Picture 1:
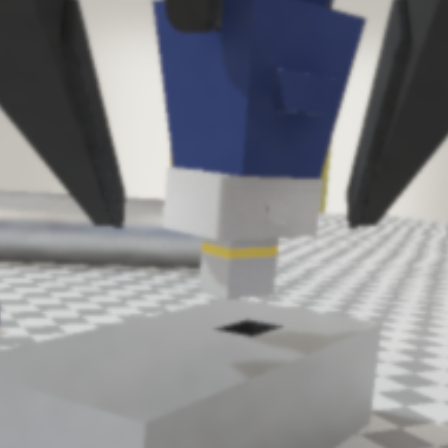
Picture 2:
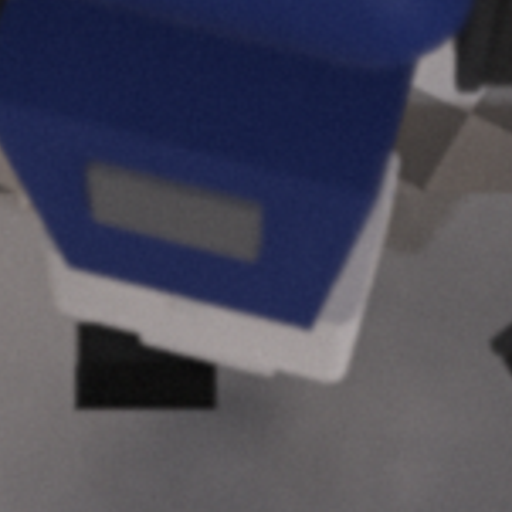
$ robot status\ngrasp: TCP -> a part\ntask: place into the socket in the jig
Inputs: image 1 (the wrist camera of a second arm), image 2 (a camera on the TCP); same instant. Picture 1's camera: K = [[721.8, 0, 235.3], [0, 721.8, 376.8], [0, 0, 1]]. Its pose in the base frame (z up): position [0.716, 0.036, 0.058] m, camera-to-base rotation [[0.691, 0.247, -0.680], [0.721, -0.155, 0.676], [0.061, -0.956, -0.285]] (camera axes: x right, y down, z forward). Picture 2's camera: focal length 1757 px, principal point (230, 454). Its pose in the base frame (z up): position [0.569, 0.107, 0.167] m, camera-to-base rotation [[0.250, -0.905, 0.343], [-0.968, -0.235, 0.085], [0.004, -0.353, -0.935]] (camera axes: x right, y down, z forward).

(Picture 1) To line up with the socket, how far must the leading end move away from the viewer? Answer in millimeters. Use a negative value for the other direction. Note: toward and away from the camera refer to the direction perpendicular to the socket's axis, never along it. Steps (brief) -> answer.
Picture 1: leading end at (236, 293), socket at (249, 327)
Picture 2: leading end at (218, 324), socket at (146, 365)
Let g be the gap along the axis, d the offset away from picture 1's camera, and s the offset to the right in picture 1
s ≈ -2.7 mm
In picture 1 it looks 5.7 mm out along the axis: 0.98 g + 0.22 d = 5.7
In picture 2 it looks 6.2 mm across the axis (right is positive): -0.91 d - 0.41 s = 6.2
Solving: g = 7.1 mm, d = -5.6 mm
Answer: 5.6
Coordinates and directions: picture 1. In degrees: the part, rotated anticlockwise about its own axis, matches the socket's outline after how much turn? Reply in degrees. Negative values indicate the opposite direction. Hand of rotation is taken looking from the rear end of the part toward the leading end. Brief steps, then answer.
Across its leading end, its midline runs from (213, 296) to (258, 291)
Matched to the socket, that would run from (220, 297) to (252, 289)
So it's rolled about 16° clockwise
Answer: 16
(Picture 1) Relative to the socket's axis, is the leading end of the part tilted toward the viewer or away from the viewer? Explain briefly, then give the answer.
If it were straight, the part would be seen about 80° from end-on
It's seen about 78° from end-on
Its rear end leans 80 - 78 = 2° toward the viewer, so its leading end points away from the viewer
Answer: Away
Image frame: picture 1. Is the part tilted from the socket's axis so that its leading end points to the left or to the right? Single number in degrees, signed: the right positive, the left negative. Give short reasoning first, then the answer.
Leading end at (236, 293)
30 mm back along its center line: (251, 109)
If it were straight, that would be at (248, 109)
The difference has a component of 3.3 px to the right
At about 6.23 px/mm, that's 3.3 / 6.23 = 0.5 mm
Its rear end leans asin(0.5 / 30) = 1° that way, so its leading end points to the left
Answer: -1
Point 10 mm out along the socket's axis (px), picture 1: (253, 273)
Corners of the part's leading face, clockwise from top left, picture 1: (201, 292), (245, 287), (271, 295), (227, 300)
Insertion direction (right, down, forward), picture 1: [-0.06, 0.96, 0.29]
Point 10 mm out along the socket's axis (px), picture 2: (141, 315)
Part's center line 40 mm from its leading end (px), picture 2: (226, 29)
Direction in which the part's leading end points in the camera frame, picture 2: [-0.02, 0.38, 0.92]
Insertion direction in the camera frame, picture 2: [0.00, 0.35, 0.94]
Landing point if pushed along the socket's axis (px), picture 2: (219, 359)
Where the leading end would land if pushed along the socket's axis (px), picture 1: (234, 333)
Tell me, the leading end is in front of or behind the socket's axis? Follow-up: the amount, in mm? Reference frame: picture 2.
Behind, 0.2 mm
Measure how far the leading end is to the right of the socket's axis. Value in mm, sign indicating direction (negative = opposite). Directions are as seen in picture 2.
6.2
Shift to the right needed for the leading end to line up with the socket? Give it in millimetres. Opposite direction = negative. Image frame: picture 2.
-6.2
